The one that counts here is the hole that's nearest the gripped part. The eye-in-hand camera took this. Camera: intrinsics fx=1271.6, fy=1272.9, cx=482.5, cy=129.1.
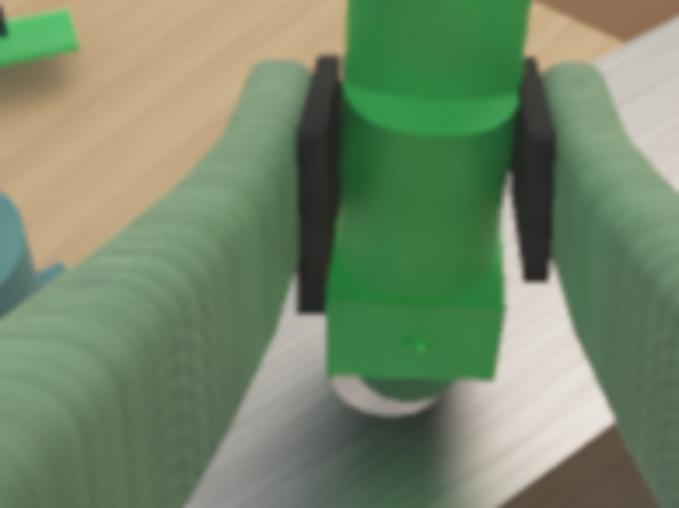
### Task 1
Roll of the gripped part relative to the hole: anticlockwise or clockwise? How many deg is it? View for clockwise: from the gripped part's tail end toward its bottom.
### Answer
clockwise, 38.4 degrees
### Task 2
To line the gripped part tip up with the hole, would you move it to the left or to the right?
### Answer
left
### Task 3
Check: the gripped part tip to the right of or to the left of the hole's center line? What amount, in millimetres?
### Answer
right, 1.8 mm
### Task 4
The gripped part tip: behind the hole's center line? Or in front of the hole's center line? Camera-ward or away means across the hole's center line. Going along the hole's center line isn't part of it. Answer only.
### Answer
in front
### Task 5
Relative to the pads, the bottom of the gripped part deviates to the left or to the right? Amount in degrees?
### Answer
left, 3.5 degrees
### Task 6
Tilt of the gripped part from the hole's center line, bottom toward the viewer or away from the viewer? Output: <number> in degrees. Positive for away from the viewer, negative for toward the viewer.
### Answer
-1.3
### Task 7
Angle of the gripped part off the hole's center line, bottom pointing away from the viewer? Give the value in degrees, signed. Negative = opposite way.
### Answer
-1.3
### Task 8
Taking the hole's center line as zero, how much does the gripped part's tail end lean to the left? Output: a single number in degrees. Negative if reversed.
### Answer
-1.8
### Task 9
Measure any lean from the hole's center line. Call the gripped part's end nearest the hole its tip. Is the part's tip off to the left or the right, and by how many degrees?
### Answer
The left, 1.8°
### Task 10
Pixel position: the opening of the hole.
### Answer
(391, 360)
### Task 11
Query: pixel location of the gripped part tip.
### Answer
(407, 357)
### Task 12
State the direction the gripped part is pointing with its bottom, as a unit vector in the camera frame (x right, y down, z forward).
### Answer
[-0.09, 0.74, 0.66]
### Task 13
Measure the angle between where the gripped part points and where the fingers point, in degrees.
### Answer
69.2 degrees
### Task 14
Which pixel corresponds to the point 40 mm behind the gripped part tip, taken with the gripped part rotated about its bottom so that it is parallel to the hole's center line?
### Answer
(418, 71)
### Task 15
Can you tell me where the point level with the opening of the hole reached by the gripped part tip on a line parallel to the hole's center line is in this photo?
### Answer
(407, 373)
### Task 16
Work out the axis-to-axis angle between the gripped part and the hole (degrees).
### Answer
2.2 degrees
